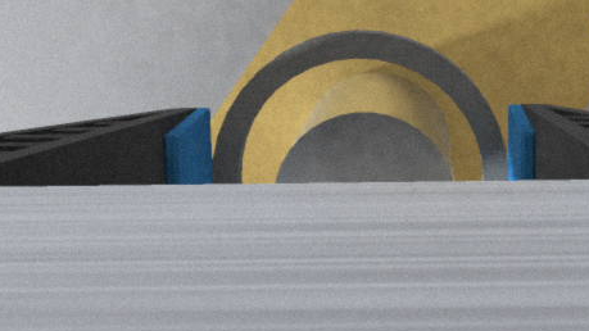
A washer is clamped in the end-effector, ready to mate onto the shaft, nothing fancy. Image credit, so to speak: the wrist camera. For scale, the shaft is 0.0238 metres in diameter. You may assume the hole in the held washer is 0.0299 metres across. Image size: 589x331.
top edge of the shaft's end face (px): (364, 112)
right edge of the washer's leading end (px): (507, 175)
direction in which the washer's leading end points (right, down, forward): [-0.01, -0.20, 0.98]

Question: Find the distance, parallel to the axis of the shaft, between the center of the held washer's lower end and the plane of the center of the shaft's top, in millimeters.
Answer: Hard to tell from nearly end-on: roughly 0 to 16 mm. A side view would settle it.
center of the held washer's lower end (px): (362, 175)
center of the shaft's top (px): (364, 202)

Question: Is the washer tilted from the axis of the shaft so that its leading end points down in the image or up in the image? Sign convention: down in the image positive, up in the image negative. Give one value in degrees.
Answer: 0

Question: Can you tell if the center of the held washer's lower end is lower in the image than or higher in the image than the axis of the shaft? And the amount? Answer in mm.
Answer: higher, 5 mm

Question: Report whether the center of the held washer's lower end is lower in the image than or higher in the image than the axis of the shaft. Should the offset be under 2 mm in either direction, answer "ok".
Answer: higher
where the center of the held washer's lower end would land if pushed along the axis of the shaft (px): (364, 165)
